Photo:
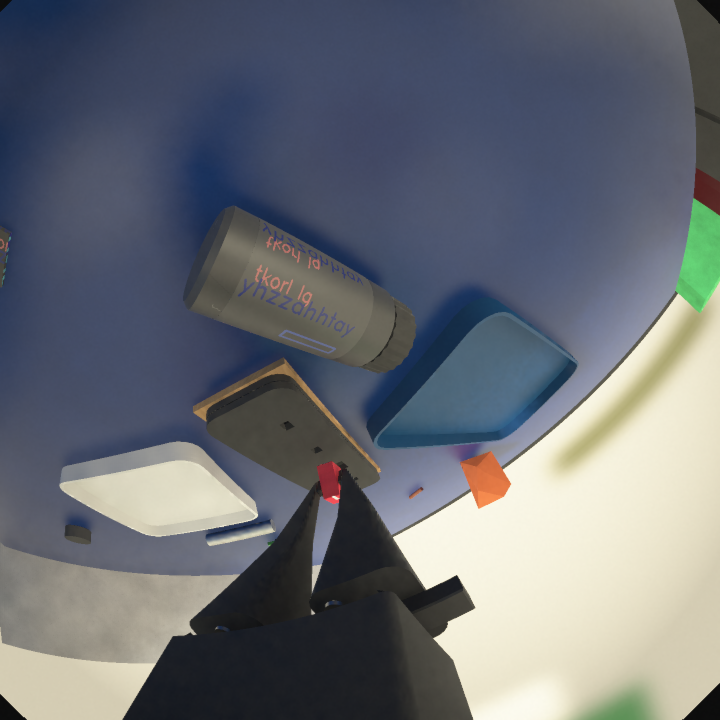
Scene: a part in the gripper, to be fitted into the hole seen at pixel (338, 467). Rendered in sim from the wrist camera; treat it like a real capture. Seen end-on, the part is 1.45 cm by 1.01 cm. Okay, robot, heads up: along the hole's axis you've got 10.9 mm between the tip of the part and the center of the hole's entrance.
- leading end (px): (328, 466)
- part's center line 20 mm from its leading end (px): (335, 496)
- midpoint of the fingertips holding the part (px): (332, 477)
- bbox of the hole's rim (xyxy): [327, 461, 348, 472]
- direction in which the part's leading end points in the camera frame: [-0.25, -0.70, 0.67]
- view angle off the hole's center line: 67 degrees
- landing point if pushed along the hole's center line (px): (323, 452)
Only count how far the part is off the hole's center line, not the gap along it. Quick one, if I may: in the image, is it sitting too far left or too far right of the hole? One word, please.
left
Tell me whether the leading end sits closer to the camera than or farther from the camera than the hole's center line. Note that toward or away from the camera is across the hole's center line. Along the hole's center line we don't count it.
closer
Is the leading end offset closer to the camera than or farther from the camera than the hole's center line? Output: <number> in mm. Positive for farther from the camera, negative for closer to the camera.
-31.0
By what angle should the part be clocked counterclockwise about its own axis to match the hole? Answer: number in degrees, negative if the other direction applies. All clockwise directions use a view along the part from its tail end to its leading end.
0
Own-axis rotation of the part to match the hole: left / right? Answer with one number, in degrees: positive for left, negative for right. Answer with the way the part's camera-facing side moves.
0
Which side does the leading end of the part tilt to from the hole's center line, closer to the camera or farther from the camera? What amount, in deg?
closer, 1 degree
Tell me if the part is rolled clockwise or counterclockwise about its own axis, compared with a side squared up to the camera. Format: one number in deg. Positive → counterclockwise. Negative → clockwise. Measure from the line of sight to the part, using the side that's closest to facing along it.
18
